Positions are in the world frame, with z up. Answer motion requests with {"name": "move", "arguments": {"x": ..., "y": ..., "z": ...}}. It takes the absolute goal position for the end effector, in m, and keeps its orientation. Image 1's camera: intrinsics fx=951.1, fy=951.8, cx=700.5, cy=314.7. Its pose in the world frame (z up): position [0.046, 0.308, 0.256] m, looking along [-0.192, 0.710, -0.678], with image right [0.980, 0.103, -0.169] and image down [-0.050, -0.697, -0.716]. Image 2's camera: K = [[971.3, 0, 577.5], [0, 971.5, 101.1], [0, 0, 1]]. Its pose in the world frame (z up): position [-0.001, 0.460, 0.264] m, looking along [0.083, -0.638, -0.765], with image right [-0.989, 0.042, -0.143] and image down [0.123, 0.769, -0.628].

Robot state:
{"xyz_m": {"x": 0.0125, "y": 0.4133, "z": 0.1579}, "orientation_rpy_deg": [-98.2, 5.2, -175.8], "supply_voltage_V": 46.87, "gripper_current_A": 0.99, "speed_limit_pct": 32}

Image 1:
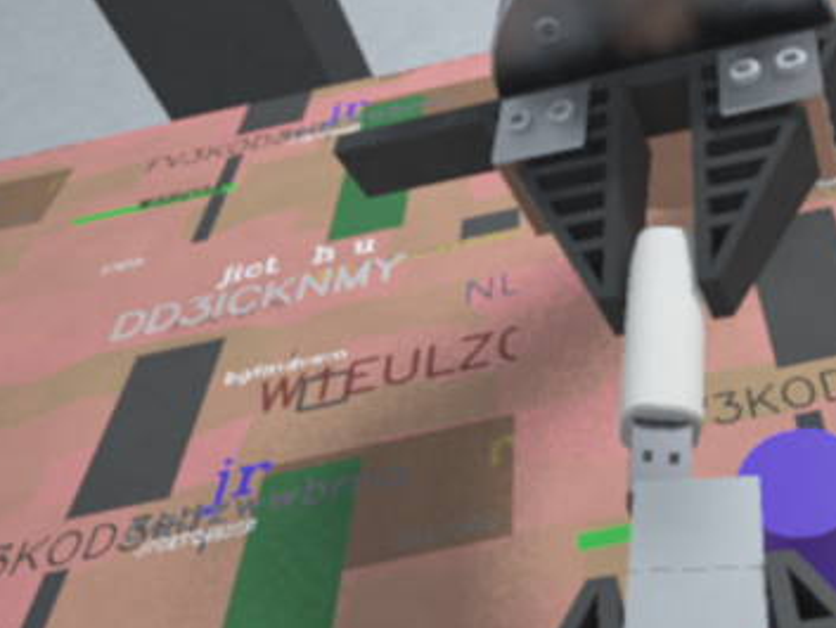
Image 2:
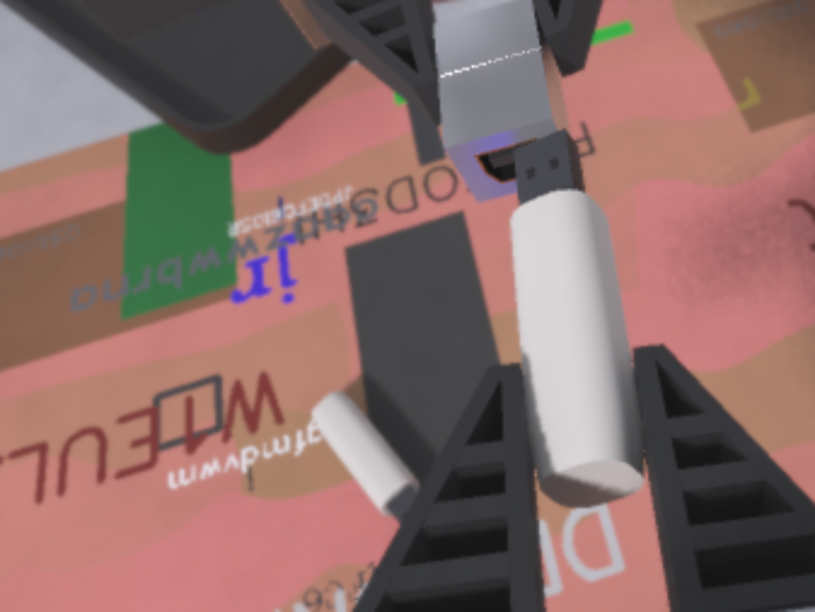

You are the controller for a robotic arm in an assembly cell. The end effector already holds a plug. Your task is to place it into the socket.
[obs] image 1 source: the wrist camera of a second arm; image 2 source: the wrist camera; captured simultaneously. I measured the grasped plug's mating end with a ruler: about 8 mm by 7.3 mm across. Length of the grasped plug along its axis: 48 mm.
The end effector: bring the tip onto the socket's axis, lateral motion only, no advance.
{"name": "move", "arguments": {"x": 0.0180, "y": 0.4139, "z": 0.1566}}
